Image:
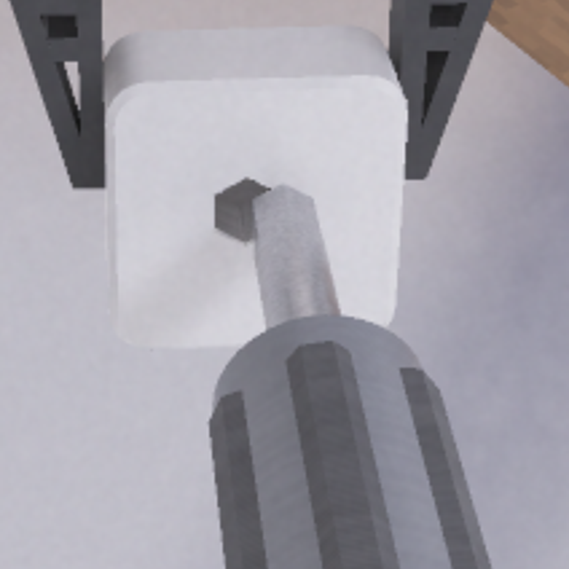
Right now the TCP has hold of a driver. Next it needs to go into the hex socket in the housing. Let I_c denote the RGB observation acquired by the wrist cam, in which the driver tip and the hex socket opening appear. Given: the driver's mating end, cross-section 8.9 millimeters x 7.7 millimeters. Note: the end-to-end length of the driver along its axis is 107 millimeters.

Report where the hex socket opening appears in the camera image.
(246, 212)

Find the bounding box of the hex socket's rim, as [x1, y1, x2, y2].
[214, 181, 278, 242]

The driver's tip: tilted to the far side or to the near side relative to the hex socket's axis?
near side

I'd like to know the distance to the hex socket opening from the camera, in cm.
25.3 cm

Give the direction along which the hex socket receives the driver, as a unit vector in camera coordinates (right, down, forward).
[-0.02, -0.52, 0.86]

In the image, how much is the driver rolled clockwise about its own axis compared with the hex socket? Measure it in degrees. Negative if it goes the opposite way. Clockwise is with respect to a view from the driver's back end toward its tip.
0

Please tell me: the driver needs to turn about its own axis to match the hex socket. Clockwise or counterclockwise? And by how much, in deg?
0°

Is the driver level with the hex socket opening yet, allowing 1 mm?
yes

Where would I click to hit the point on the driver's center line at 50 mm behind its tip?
(328, 444)

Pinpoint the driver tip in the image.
(281, 212)
